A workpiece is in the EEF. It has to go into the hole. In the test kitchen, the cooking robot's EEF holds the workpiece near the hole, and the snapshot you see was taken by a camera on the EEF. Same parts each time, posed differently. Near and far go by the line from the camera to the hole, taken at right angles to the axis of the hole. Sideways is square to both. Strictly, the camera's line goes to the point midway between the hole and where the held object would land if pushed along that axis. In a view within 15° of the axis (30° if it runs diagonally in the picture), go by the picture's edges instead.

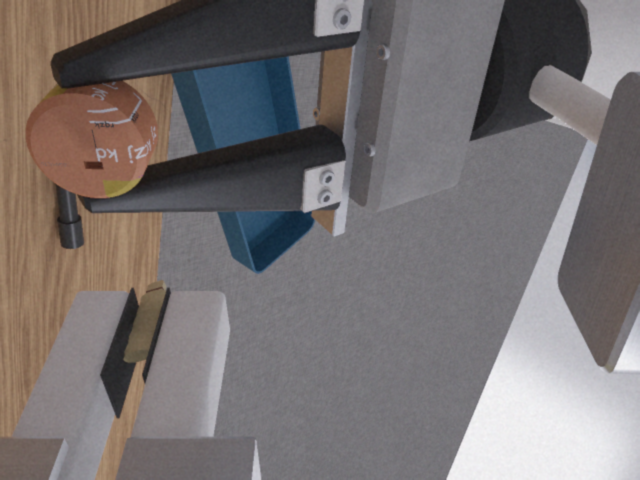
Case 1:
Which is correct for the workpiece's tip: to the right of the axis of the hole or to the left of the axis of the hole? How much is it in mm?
right, 26.7 mm

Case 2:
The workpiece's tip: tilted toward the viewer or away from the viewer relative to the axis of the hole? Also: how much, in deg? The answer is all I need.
away, 11°

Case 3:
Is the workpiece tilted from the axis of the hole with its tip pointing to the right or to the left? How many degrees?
0°

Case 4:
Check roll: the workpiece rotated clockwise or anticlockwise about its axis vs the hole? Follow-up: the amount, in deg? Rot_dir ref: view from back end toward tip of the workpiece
anticlockwise, 17°
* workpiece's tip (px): [157, 283]
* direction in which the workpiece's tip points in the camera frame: [-0.10, -0.47, 0.88]

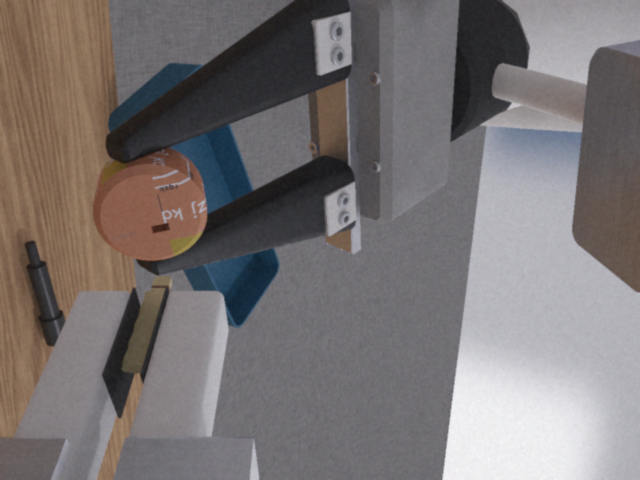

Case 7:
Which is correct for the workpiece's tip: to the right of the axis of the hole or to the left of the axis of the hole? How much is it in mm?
right, 0.7 mm

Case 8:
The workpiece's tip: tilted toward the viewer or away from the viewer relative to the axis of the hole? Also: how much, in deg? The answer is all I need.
toward, 9°

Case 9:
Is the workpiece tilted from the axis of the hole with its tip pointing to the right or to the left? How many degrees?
right, 12°

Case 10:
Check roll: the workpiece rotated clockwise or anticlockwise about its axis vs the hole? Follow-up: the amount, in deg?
clockwise, 4°
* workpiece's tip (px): [164, 277]
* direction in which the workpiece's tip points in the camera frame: [0.00, -0.64, 0.77]

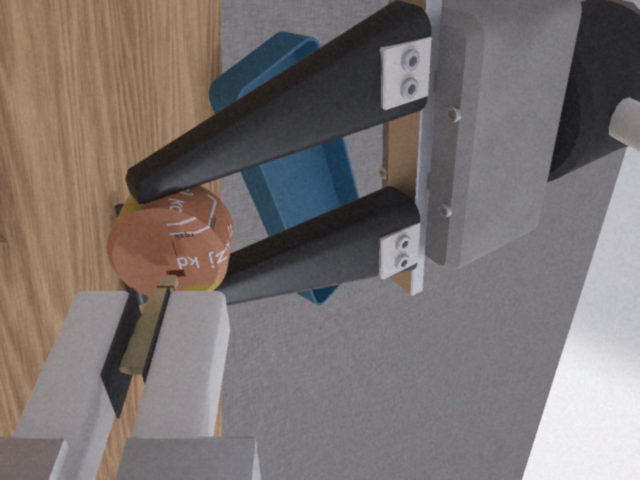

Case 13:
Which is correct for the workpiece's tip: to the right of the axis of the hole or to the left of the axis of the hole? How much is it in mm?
left, 0.9 mm

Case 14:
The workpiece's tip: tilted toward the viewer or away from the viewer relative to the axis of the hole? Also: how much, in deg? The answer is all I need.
toward, 6°

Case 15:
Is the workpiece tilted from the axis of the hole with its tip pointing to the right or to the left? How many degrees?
right, 3°

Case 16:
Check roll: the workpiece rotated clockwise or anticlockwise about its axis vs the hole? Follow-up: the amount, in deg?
clockwise, 1°
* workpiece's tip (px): [170, 276]
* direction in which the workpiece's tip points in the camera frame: [0.09, -0.66, 0.75]

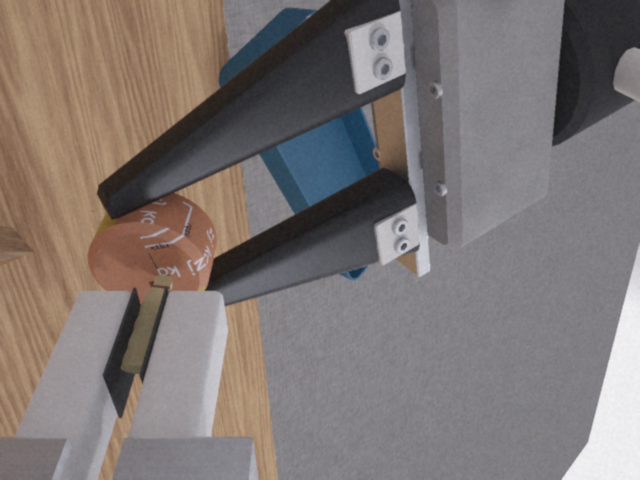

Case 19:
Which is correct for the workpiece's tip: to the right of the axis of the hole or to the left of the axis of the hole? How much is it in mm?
right, 1.1 mm

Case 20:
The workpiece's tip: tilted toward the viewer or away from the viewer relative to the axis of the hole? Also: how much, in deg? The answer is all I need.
0°

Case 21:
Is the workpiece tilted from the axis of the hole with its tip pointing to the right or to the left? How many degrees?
0°

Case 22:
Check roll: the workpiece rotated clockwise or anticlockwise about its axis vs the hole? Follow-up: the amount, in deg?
clockwise, 21°
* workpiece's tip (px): [165, 277]
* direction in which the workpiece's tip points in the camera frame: [0.01, -0.64, 0.76]

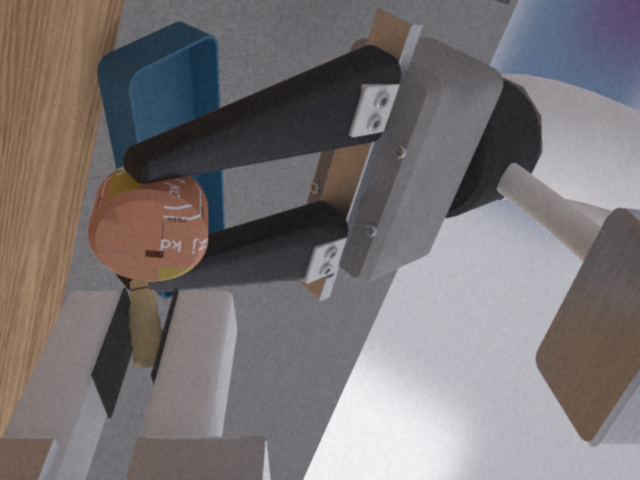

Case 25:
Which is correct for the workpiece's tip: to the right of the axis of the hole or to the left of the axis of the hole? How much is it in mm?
left, 3.2 mm

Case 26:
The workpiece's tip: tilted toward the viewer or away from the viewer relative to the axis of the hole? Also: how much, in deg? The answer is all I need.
away, 4°

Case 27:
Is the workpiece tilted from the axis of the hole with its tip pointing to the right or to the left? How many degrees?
left, 9°

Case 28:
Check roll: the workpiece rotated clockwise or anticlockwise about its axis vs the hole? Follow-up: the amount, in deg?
anticlockwise, 13°
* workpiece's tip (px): [138, 280]
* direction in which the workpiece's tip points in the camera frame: [-0.33, -0.56, 0.76]

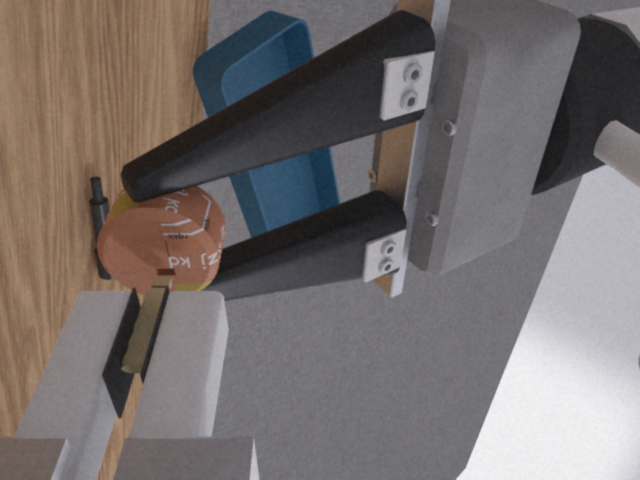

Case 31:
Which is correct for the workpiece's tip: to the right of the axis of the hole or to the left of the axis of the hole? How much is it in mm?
0.0 mm

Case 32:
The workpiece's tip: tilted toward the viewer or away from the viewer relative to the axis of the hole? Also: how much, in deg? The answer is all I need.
0°

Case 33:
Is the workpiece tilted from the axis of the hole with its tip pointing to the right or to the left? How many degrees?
0°

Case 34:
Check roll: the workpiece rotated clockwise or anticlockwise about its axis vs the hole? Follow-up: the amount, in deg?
0°
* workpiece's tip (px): [164, 277]
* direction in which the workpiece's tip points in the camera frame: [0.00, -0.64, 0.77]

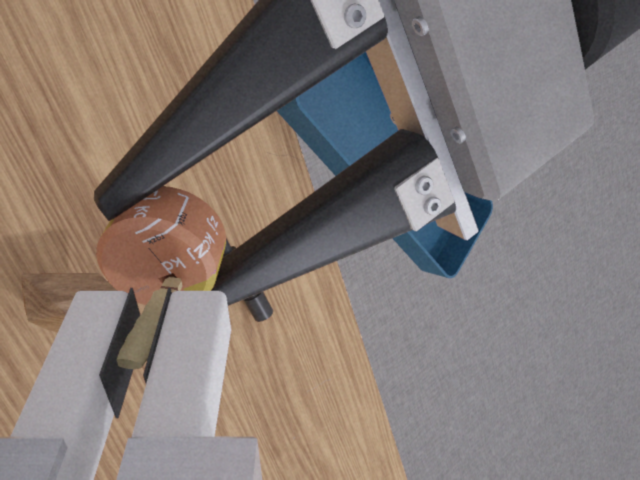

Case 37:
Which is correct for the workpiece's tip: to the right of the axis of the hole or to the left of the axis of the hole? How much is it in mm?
right, 1.8 mm

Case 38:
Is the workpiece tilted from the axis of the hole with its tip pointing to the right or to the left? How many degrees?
right, 6°

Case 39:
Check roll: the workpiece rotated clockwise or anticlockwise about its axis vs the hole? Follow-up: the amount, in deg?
clockwise, 27°
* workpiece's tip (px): [175, 279]
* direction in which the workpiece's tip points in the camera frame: [0.16, -0.58, 0.80]

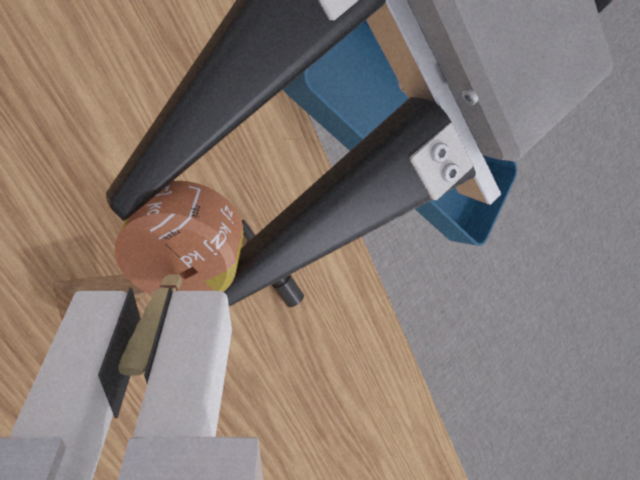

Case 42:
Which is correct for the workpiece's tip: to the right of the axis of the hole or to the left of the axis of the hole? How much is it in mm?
left, 3.1 mm

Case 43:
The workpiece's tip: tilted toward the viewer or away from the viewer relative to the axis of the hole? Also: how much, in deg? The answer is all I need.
toward, 5°

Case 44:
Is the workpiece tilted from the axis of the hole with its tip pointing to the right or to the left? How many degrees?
right, 6°

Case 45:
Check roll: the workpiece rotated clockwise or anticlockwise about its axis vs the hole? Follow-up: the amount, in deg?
clockwise, 24°
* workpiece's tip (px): [174, 276]
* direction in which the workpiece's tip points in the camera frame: [0.16, -0.67, 0.72]
